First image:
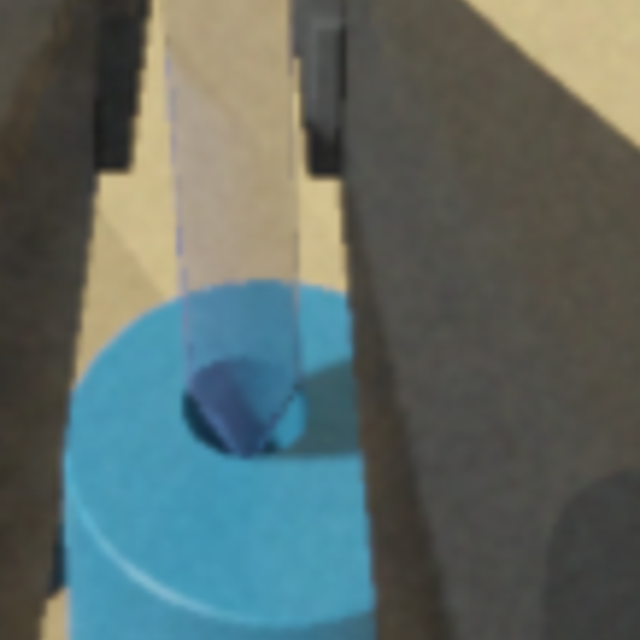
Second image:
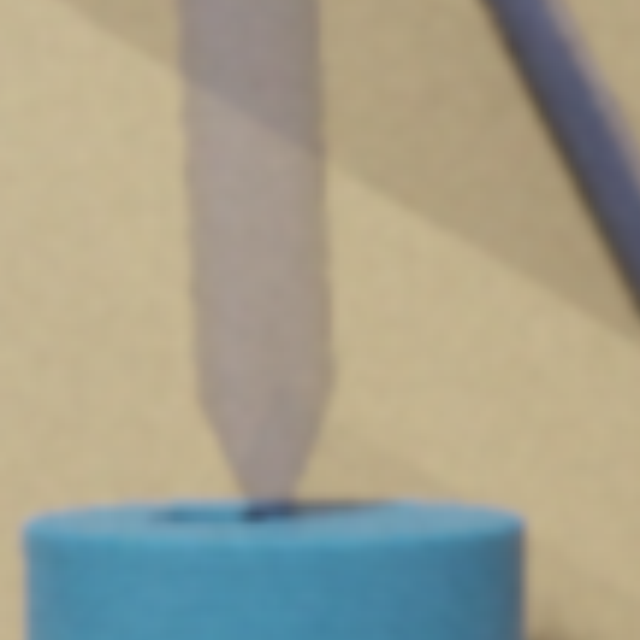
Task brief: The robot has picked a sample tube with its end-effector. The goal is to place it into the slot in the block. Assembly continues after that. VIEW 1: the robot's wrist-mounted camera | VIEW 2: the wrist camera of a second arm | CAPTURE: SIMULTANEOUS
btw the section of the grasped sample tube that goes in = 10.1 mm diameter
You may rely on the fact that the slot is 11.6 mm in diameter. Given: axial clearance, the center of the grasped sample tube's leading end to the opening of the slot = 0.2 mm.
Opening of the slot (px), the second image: (224, 515)
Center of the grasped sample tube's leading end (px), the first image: (247, 447)
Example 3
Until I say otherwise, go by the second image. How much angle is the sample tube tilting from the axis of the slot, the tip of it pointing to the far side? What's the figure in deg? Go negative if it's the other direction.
2
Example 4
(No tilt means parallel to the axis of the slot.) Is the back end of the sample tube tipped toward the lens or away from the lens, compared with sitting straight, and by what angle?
Toward the lens, 2°
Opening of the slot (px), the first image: (244, 405)
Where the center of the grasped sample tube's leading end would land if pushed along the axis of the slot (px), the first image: (247, 449)
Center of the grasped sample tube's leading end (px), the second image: (271, 516)
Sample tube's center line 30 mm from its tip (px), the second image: (251, 100)
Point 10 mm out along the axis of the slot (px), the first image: (247, 325)
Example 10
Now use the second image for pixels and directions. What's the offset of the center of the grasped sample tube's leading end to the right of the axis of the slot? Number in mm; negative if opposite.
3
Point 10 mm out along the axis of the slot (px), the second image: (223, 383)
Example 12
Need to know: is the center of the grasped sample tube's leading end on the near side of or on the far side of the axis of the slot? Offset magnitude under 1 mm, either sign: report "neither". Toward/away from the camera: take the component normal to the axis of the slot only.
Near side
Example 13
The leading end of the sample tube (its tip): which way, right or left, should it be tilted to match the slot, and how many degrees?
Left, 2°
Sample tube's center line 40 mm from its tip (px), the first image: (230, 92)
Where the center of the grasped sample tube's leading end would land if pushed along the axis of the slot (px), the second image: (271, 519)
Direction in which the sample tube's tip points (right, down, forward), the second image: [0.05, 0.99, 0.14]
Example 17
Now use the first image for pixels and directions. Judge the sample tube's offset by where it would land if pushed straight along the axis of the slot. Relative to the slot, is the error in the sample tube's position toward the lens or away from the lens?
Toward the lens
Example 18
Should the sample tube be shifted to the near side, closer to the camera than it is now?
No
